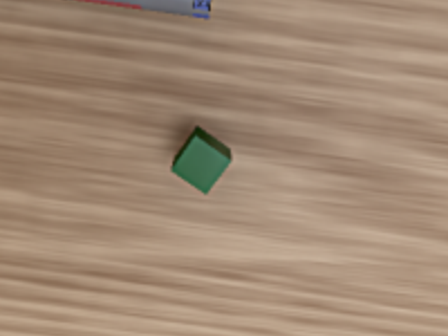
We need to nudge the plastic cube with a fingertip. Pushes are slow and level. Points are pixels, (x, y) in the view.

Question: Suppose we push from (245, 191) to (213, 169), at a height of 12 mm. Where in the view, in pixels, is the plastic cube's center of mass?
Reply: (201, 159)

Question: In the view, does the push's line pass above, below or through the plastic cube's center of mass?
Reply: Through it

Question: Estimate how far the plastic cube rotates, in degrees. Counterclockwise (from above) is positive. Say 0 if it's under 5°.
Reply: 0
